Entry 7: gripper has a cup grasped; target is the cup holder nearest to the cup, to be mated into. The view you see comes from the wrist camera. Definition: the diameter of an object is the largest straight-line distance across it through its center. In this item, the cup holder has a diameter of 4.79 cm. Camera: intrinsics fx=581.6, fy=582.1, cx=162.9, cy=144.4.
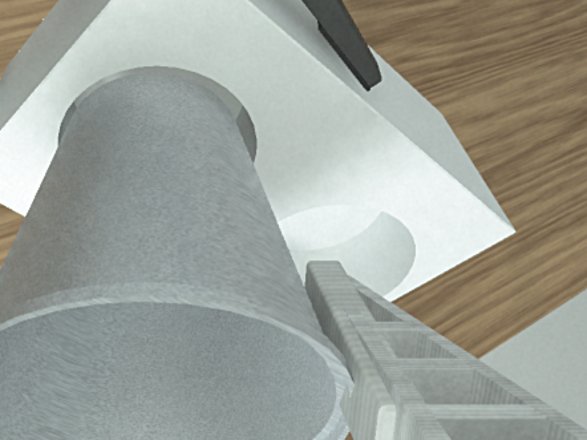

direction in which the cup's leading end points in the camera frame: [0.00, -0.62, 0.78]
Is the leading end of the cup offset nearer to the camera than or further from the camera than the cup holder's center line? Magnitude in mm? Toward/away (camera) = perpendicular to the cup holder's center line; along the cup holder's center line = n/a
nearer, 3.3 mm
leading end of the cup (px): (153, 146)
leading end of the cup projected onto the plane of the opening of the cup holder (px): (153, 141)
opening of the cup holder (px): (157, 151)
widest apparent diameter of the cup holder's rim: 198 px
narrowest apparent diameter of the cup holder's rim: 154 px
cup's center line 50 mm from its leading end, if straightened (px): (146, 333)
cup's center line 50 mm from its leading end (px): (148, 333)
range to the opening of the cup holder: 14.0 cm
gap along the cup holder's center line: 2.1 mm
